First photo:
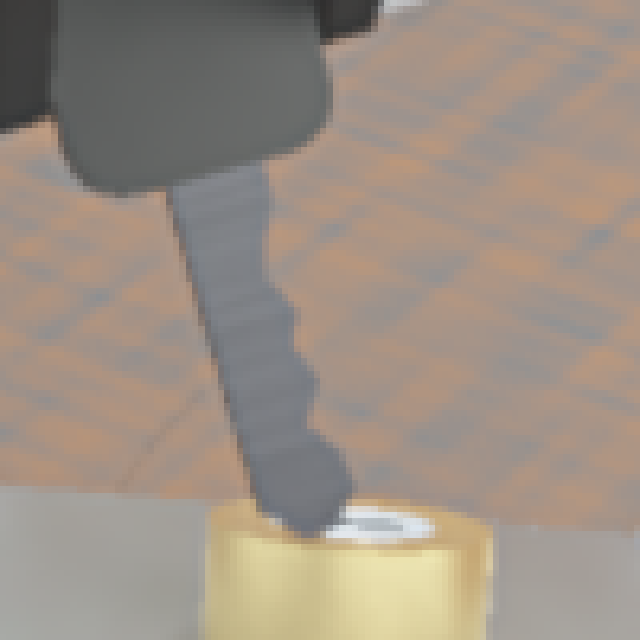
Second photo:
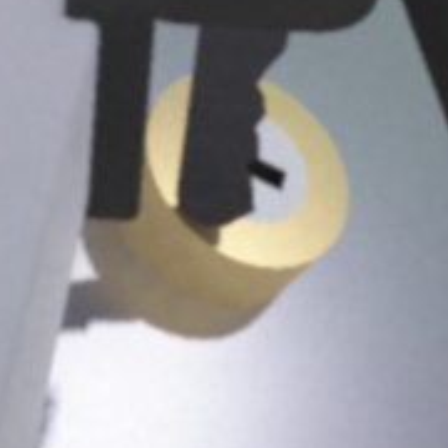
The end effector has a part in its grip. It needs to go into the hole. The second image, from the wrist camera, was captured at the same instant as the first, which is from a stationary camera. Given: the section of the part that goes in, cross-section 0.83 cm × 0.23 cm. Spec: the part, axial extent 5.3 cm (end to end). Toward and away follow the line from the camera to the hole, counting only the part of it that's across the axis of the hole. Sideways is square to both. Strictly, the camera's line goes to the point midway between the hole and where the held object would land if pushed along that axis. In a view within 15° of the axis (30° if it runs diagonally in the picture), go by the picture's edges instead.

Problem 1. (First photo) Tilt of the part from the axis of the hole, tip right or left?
Right
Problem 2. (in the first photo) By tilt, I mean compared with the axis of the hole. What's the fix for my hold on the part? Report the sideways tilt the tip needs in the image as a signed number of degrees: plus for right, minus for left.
-19.6°
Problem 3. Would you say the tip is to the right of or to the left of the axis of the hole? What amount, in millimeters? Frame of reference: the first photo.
Left, 2.8 mm
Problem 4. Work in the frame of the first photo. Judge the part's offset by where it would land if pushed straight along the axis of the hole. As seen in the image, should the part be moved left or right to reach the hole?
Right
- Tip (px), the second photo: [212, 217]
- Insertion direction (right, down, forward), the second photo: [-0.34, 0.62, 0.70]
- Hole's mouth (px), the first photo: [351, 523]
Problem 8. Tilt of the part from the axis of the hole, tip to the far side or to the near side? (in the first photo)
Near side
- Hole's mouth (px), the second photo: [249, 164]
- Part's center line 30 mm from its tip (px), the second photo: [245, 22]
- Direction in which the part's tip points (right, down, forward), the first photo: [0.26, 0.95, 0.19]
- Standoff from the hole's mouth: 0.7 mm
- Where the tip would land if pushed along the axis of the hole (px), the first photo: [316, 541]
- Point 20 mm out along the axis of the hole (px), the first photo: [366, 292]
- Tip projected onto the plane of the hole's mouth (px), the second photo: [209, 220]
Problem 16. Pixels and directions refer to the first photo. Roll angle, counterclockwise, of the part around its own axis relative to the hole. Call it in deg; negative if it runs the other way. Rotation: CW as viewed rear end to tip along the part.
15.3
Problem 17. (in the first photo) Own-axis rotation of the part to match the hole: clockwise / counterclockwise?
Clockwise
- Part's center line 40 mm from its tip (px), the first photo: [182, 65]
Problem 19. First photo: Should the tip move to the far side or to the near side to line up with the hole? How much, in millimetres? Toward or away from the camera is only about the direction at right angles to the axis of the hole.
Far side, 9.2 mm
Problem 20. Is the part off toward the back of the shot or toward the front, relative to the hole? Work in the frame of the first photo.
Toward the front
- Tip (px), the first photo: [317, 533]
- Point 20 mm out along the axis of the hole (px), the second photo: [334, 68]
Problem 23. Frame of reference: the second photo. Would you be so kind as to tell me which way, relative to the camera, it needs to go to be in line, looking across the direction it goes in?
Away from the camera
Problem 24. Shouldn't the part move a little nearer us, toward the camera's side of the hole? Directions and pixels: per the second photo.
No
